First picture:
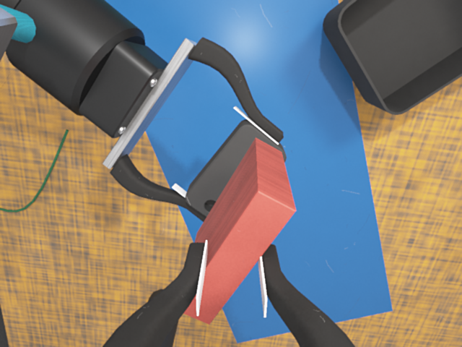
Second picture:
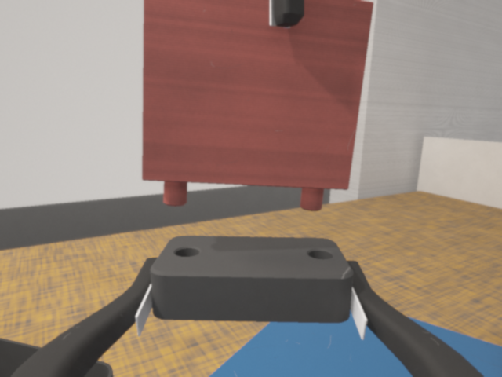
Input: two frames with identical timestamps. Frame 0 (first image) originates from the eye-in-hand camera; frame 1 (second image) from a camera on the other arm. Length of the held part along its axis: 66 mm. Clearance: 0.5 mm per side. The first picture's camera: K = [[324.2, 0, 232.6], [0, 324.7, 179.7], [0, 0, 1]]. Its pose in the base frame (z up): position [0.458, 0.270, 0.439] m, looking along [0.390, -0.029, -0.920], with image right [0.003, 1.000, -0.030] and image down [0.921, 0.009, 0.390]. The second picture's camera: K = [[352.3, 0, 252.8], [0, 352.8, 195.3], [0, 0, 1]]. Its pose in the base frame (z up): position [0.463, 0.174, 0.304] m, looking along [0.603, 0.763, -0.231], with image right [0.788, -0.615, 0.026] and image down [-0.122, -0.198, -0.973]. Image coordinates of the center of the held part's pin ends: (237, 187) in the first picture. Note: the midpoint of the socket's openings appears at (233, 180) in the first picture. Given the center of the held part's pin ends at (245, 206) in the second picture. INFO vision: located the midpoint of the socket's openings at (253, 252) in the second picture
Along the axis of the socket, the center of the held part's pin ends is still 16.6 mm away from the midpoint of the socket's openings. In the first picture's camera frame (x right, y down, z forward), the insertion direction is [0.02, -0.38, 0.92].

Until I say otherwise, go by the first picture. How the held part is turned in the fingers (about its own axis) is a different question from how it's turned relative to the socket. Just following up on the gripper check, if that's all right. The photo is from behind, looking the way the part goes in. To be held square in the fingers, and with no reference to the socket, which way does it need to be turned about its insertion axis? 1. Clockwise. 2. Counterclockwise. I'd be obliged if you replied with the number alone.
2
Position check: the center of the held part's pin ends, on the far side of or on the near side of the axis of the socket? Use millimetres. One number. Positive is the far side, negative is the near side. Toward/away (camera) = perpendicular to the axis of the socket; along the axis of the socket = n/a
-2.5
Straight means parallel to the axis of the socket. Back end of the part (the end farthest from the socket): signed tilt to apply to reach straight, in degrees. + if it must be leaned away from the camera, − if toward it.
-3°
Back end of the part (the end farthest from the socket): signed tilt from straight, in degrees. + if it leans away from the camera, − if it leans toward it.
3°
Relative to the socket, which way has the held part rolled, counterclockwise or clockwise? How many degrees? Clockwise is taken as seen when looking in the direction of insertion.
counterclockwise, 9°
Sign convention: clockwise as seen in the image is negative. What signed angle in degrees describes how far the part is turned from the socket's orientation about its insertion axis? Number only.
9
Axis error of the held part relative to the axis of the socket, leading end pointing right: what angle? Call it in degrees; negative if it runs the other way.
1
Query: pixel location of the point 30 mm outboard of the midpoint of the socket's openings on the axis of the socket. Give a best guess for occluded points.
(232, 201)
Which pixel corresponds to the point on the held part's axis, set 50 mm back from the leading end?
(232, 241)
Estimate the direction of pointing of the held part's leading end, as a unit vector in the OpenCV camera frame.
[0.05, -0.44, 0.90]
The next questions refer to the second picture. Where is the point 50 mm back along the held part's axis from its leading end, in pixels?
(256, 50)
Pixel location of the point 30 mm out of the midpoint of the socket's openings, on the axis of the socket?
(255, 167)
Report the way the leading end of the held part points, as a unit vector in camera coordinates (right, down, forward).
[-0.08, 0.97, 0.21]
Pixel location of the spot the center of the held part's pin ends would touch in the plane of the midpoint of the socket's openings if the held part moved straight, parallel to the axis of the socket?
(244, 252)
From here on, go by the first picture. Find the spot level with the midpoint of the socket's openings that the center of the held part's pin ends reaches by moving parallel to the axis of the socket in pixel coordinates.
(237, 176)
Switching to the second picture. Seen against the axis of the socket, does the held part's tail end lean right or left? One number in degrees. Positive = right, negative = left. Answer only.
3
